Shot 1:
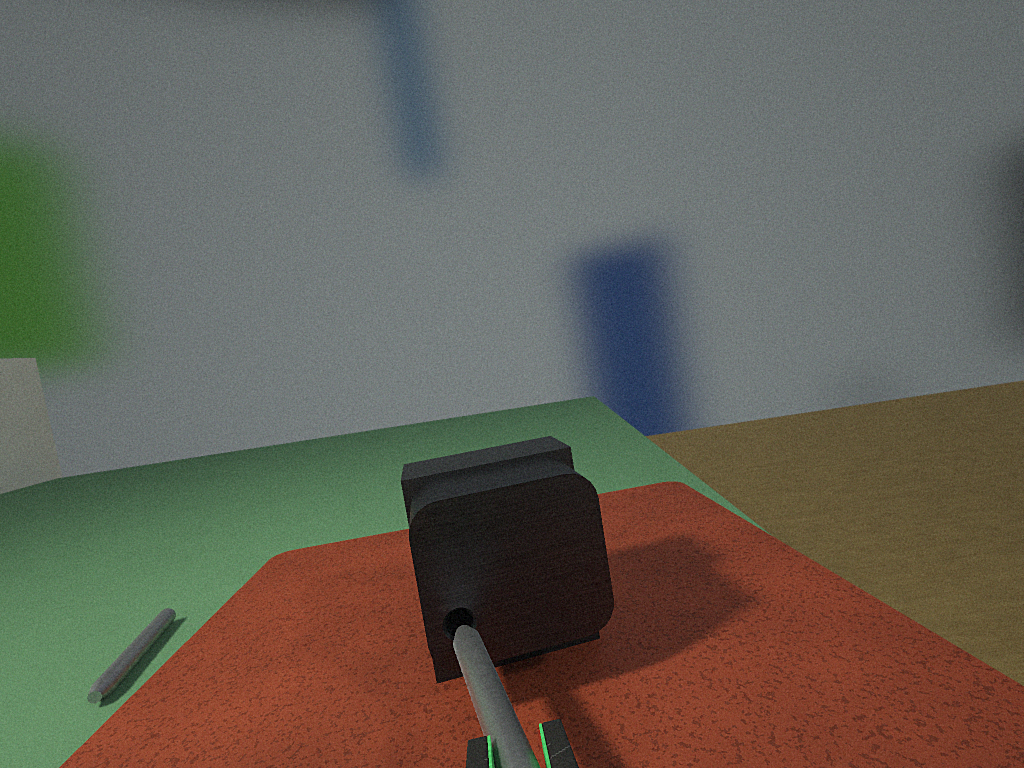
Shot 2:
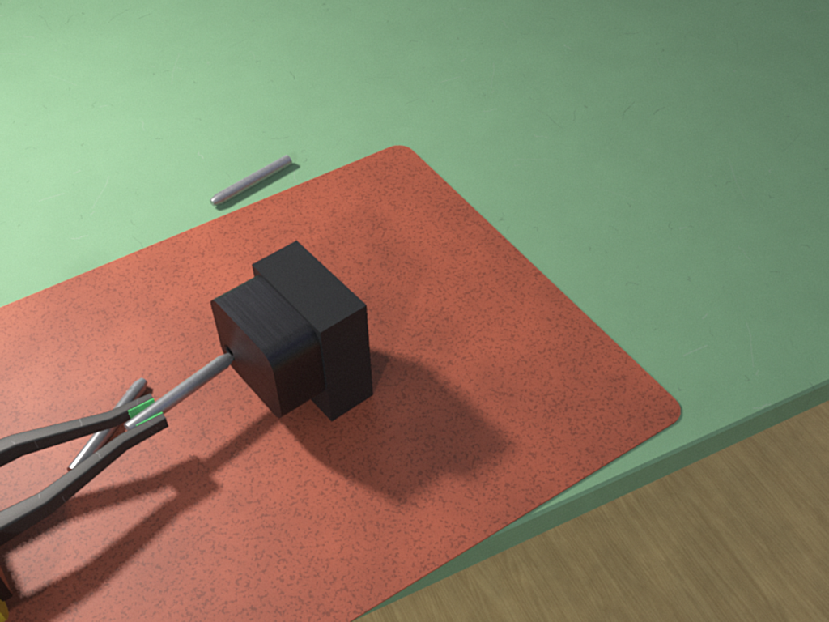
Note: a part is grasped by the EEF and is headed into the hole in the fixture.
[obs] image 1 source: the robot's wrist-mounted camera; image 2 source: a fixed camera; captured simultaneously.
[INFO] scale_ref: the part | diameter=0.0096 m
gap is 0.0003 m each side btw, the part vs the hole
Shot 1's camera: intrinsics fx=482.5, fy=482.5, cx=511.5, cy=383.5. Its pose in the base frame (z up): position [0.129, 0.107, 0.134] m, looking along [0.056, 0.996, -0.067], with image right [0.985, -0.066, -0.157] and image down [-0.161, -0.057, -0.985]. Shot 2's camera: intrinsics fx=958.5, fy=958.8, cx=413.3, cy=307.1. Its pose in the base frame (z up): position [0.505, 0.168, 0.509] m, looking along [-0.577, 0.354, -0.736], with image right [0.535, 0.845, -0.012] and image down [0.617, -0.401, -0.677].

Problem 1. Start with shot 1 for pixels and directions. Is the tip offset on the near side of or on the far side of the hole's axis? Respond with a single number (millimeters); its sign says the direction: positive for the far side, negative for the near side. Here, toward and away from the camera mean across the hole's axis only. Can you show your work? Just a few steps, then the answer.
Shot 1: tip at [463, 633], hole at [459, 624]
Shot 2: tip at [230, 356], hole at [229, 352]
Let g be the gap along the axis, d the offset away from shot 1's camera, and s the offset to the right in shot 1
s ≈ 0.9 mm
In shot 1 it looks 3.0 mm out along the axis: 0.48 g + 0.88 d = 3.0
In shot 2 it looks 1.0 mm out along the axis: 0.97 g + 0.19 d - 0.15 s = 1.0
Solving: g = 0.6 mm, d = 3.1 mm
Answer: 3.1

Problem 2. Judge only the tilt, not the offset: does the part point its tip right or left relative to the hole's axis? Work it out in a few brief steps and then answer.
Tip at [463, 633]
50 mm back along its center line: [503, 733]
If it were straight, that would be at [480, 740]
The difference has a component of 24.2 px right
At about 4.0 px/mm, that's 24.2 / 4.0 = 6.0 mm
Its back end leans asin(6.0 / 50) = 7° that way, so its tip points left
Answer: Left

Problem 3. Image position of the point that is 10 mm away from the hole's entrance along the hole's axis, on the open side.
[462, 640]

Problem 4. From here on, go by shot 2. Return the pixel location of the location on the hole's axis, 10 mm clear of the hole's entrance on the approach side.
[216, 360]

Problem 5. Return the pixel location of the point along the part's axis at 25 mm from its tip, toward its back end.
[199, 379]

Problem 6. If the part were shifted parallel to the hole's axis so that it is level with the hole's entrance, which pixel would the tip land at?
[231, 356]

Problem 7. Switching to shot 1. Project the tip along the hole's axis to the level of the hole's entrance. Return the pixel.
[463, 632]

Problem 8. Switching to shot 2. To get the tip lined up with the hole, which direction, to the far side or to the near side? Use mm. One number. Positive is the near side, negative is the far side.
2.0

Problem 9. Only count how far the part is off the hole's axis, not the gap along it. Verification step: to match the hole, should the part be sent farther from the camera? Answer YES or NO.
NO

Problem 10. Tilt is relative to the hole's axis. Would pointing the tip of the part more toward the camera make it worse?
No
